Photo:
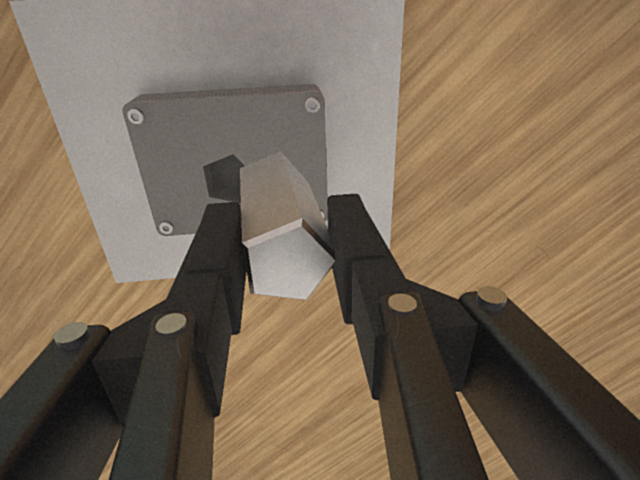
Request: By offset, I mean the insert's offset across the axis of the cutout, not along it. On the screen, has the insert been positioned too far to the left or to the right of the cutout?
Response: It has been positioned too far to the right.
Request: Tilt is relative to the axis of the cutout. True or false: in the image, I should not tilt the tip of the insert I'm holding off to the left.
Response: True
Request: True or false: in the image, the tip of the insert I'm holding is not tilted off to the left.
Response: False
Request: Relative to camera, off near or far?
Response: Near
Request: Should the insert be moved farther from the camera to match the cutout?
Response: Yes
